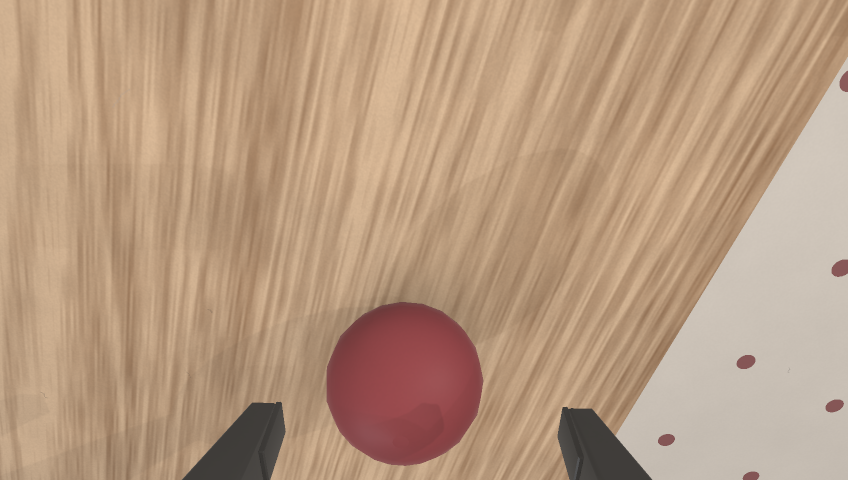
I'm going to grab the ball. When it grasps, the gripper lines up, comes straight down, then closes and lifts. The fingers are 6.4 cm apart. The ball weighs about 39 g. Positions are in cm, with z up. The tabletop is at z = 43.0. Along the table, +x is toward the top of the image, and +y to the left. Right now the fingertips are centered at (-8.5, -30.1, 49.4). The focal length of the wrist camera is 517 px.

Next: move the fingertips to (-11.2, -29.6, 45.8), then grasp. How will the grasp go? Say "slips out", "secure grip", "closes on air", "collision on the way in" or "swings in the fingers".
secure grip

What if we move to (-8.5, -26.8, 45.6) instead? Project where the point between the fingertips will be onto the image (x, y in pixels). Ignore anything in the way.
(314, 321)

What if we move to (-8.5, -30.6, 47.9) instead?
(441, 374)

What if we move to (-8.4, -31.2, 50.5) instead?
(472, 455)

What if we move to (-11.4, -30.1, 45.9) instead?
(423, 401)

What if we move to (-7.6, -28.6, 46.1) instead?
(371, 306)

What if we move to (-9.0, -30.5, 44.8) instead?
(438, 319)

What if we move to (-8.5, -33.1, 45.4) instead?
(521, 319)

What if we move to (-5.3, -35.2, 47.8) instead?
(643, 262)
